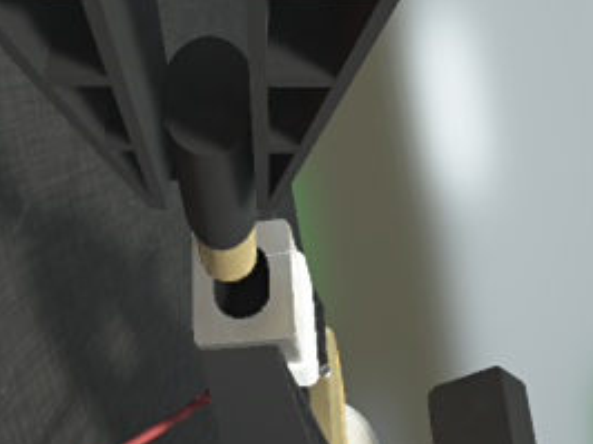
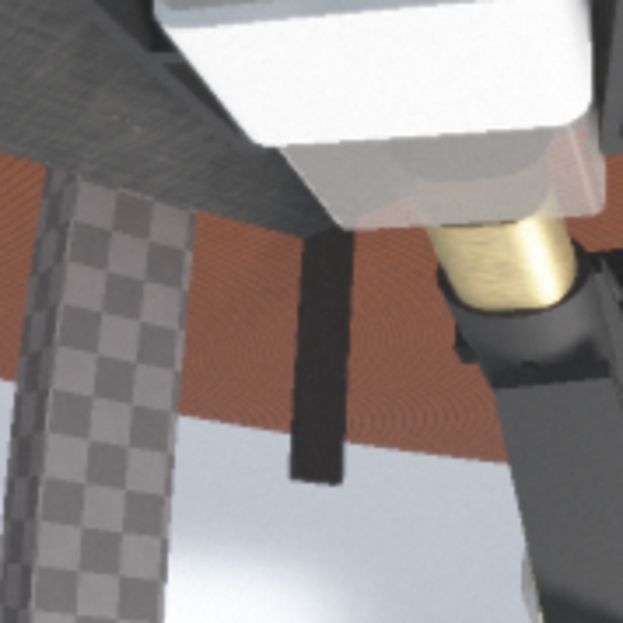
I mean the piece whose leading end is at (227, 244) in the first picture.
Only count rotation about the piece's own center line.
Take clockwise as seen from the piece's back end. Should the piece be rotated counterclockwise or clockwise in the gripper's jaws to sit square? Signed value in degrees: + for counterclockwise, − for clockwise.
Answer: -4
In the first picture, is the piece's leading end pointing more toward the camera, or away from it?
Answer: Away
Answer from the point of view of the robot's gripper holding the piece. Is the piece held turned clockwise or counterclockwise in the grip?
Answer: Counterclockwise
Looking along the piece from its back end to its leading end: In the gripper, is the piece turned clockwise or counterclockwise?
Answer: Counterclockwise
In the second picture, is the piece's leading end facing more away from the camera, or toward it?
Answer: Toward
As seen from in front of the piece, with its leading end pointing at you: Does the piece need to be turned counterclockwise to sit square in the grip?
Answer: Yes
